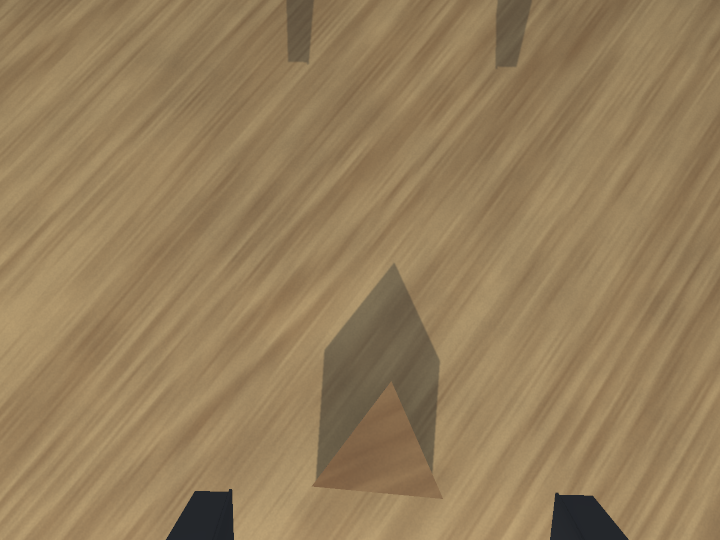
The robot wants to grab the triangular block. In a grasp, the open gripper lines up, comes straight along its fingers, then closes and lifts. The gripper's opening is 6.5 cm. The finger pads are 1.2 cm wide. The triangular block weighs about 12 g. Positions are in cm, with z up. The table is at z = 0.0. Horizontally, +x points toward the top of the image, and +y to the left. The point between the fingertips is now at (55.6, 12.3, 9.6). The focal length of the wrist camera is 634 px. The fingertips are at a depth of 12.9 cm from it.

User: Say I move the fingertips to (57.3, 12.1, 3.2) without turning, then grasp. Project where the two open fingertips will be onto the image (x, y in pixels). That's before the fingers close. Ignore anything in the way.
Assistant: (278, 435) and (489, 438)

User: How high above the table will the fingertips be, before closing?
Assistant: 3.2 cm

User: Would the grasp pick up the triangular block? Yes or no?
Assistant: No
